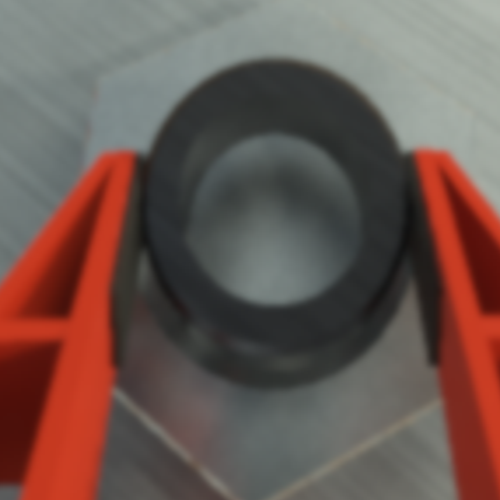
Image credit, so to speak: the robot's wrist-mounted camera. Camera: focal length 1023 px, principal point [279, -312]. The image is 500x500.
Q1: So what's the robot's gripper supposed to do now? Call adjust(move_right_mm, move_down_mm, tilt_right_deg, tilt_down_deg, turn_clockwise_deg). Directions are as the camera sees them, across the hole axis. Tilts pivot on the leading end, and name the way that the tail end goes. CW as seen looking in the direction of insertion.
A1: adjust(-0.1, -1.1, 0, 0, 0)
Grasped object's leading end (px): [275, 225]
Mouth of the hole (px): [274, 216]
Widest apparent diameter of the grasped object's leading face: 272 px
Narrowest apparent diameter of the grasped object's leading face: 243 px
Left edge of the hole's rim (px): [131, 216]
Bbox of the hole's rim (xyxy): [130, 71, 416, 389]
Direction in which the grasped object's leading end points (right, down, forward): [-0.01, 0.62, 0.79]
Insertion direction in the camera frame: [0.00, 0.62, 0.79]
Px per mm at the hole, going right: 9.8
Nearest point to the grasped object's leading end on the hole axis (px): [274, 214]
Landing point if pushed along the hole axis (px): [275, 228]
